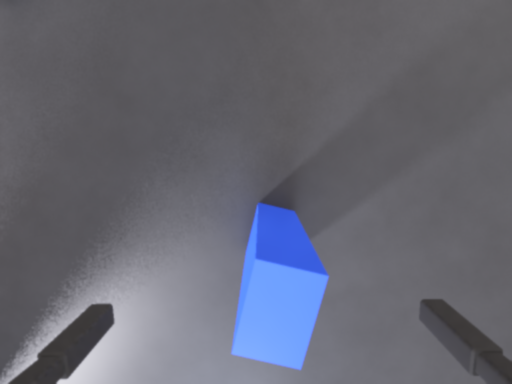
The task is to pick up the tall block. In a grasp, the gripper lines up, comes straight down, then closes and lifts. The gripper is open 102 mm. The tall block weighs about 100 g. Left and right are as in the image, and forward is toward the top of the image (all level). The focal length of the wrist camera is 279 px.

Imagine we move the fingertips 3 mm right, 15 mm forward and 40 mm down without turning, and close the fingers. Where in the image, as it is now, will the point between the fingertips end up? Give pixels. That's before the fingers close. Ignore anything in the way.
[270, 232]

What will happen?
It slips out as the fingers close.
